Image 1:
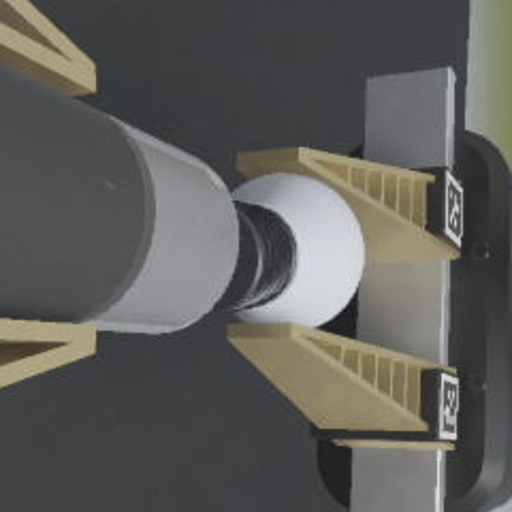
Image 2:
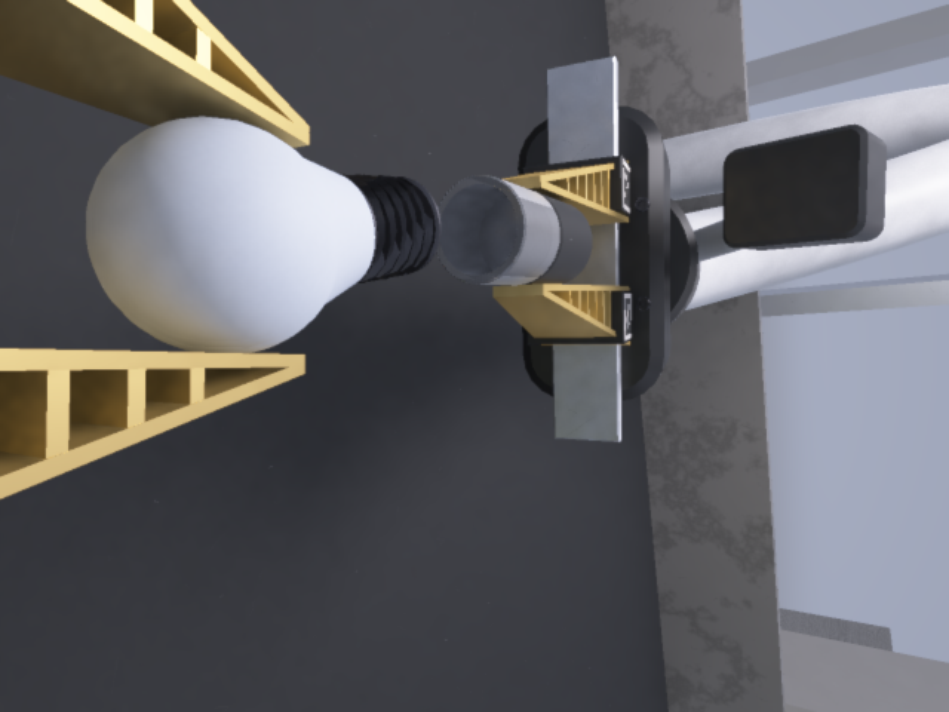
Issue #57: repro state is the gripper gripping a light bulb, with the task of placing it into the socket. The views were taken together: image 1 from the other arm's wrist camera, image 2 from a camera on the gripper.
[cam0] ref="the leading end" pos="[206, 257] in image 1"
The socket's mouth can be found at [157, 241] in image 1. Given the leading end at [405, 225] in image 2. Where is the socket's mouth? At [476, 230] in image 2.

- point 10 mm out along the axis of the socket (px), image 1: [198, 252]
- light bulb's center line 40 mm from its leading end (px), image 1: [293, 253]
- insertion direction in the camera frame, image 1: [-0.30, 0.00, -0.95]
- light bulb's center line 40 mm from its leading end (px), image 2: [189, 243]
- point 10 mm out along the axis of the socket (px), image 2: [450, 225]
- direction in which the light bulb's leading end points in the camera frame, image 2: [0.55, -0.24, 0.80]
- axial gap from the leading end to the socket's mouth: 19.0 mm
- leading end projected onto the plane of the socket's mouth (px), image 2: [460, 235]
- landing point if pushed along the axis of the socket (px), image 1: [130, 237]
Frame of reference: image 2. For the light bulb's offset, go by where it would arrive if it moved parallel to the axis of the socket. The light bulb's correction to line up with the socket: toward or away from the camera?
Toward
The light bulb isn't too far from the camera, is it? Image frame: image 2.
Yes, it is.
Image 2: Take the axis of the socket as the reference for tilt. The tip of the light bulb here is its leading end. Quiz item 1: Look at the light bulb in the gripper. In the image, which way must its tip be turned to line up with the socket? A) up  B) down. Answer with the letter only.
B
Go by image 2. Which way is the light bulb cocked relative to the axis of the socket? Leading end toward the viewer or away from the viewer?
toward
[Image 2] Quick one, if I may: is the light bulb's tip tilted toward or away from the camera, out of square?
Toward
